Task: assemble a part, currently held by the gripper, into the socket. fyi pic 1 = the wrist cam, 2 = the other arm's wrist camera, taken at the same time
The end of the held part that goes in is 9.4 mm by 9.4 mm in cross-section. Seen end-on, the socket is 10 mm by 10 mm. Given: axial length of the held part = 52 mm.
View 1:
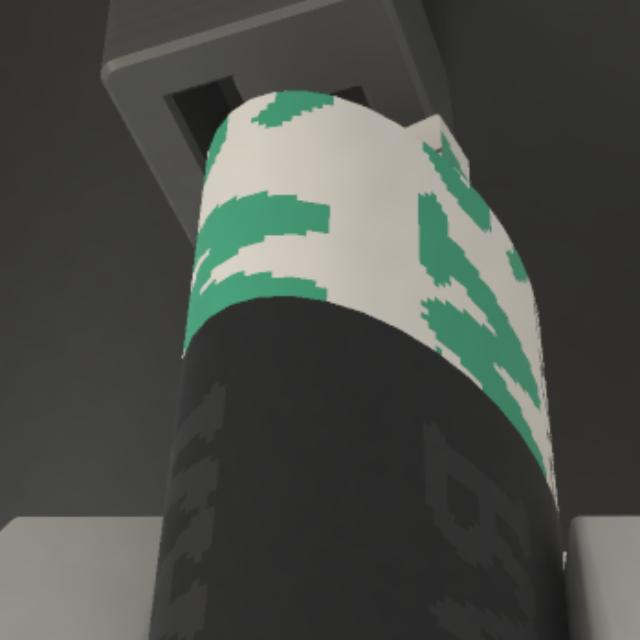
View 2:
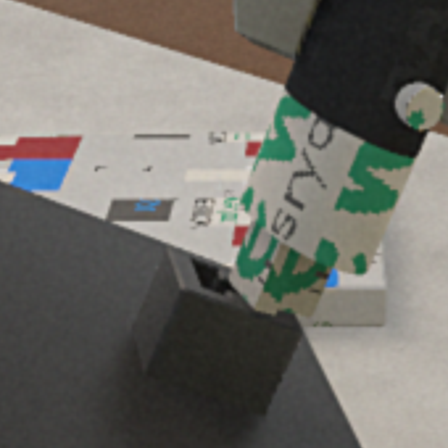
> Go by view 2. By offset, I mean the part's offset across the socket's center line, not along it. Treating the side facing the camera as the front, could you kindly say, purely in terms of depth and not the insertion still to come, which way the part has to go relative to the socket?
Toward the back
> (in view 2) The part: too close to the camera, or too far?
Too close
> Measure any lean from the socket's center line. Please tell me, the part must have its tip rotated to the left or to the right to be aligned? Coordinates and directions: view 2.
To the left.
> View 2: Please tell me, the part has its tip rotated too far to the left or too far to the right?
Too far to the right.
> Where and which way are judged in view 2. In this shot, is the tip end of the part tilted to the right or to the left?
It's tilted to the right.
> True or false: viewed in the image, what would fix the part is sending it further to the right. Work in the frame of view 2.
False
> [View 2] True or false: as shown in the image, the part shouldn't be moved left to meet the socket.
False
